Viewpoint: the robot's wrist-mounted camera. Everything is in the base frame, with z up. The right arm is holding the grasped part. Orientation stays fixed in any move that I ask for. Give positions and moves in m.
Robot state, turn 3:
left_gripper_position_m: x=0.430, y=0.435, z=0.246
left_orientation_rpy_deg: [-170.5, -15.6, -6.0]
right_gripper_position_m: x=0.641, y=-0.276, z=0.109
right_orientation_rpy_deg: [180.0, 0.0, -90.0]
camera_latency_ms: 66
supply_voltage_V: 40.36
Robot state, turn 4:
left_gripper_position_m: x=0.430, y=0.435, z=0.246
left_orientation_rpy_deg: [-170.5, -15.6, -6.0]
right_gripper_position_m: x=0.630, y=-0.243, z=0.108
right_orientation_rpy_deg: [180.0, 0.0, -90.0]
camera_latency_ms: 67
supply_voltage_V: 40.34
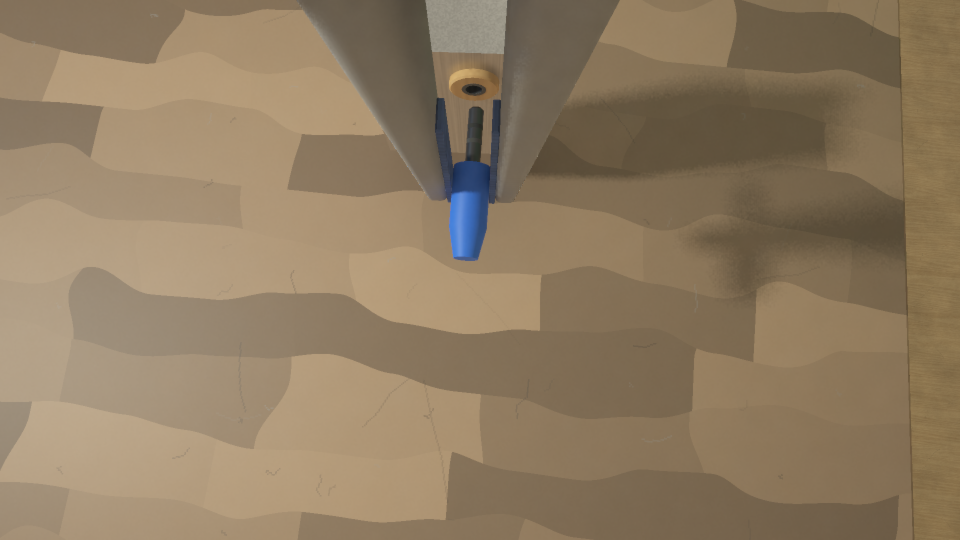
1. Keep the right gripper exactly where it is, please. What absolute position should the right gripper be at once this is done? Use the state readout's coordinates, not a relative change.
x=0.630, y=-0.243, z=0.108
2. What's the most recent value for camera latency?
67 ms
